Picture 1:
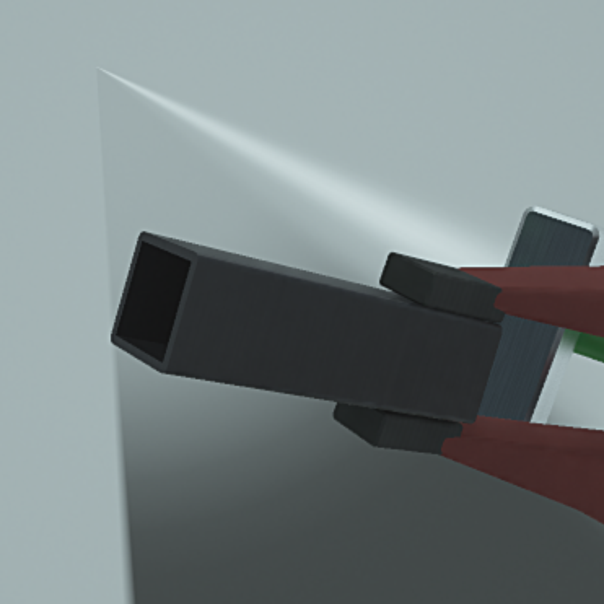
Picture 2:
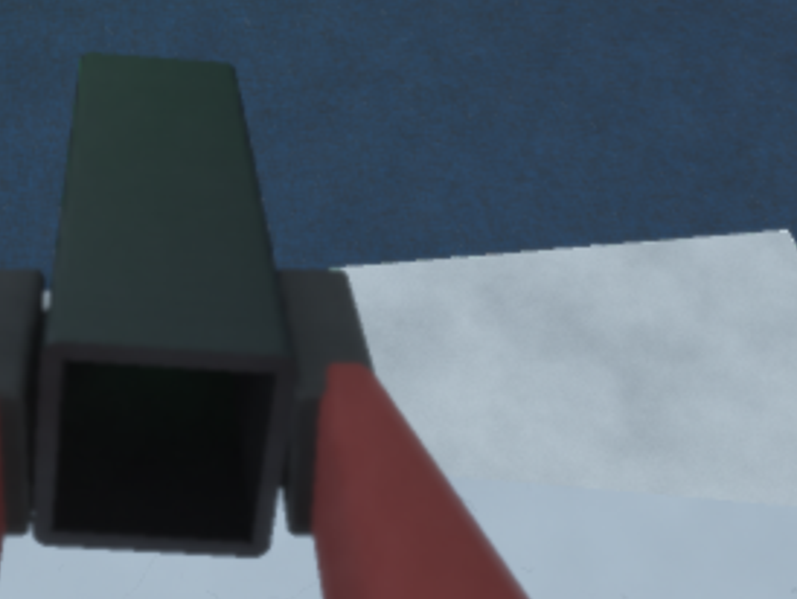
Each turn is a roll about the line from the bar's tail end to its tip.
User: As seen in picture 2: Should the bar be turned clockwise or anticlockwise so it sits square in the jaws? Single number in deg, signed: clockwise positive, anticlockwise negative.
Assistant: -5
